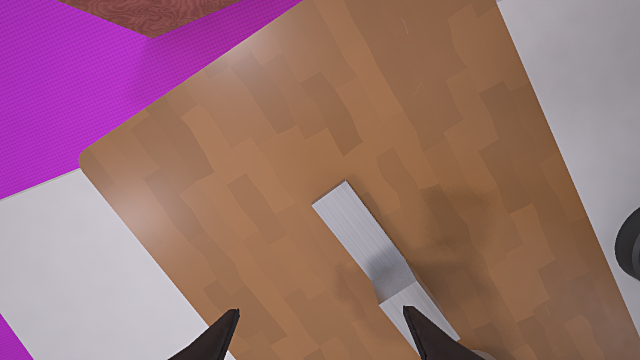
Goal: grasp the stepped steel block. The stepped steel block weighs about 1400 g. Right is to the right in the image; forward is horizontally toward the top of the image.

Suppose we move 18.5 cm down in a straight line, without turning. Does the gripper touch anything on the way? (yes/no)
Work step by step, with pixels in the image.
Path of the gripper's tip: (321, 310) to (319, 193)
Height above the table: 16.0 cm to -2.5 cm
After 14.9 cm, a finger hits the stepped steel block at (359, 202).
Answer: yes
